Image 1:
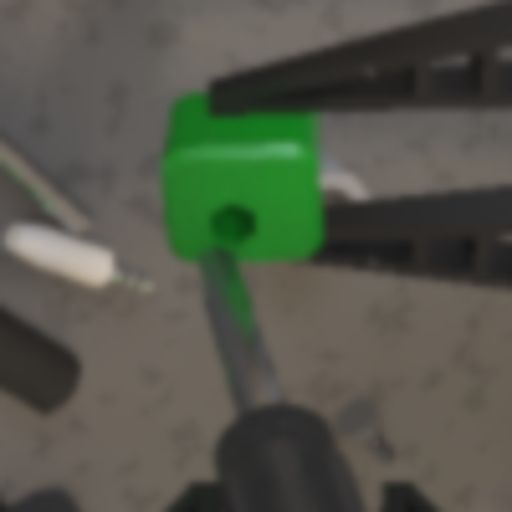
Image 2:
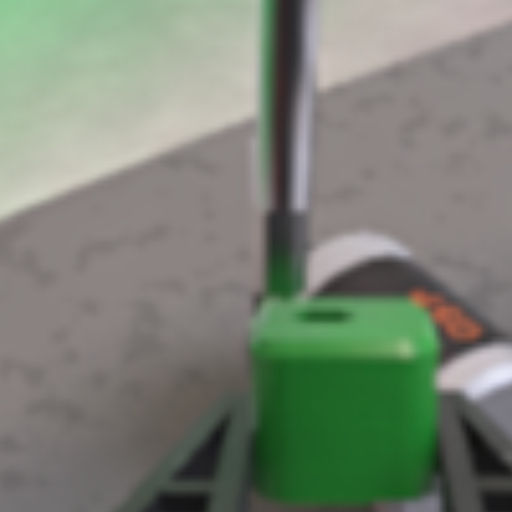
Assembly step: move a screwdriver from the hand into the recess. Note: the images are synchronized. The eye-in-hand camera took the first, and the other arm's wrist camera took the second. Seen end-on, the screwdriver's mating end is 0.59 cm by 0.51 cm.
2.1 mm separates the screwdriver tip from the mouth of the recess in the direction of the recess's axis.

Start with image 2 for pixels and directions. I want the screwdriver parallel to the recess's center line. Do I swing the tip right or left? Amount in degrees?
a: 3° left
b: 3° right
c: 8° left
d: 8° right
b
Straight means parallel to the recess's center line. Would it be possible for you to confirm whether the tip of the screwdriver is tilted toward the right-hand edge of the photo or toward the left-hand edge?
It is tilted toward the left-hand edge.
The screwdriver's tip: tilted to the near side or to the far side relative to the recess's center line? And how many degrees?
12° to the far side
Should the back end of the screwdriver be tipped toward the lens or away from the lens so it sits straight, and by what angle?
Away from the lens, 12°
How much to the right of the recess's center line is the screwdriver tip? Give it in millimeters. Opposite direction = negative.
-5
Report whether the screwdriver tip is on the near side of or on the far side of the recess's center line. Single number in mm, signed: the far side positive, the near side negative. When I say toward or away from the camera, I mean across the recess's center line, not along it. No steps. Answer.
+3
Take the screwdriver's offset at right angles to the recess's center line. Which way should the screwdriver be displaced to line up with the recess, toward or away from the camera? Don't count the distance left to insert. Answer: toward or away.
toward
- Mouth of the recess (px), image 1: (233,224)
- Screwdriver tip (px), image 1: (215,263)
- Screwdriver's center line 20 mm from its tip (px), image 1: (241,347)
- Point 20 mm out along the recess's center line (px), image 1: (226,316)
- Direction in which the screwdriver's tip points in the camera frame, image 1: [-0.23, -0.61, 0.75]
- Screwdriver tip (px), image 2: (278,291)
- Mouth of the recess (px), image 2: (323,316)
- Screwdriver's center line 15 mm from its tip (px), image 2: (283,154)
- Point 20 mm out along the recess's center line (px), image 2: (320,120)
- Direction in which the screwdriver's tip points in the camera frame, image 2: [-0.06, 0.87, 0.48]
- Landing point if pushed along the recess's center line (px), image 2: (279,311)
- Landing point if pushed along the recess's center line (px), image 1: (216,254)
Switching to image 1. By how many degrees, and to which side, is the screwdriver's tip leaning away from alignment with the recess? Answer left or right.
11 degrees, left
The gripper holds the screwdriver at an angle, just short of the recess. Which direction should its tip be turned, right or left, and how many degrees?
Right, 11 degrees
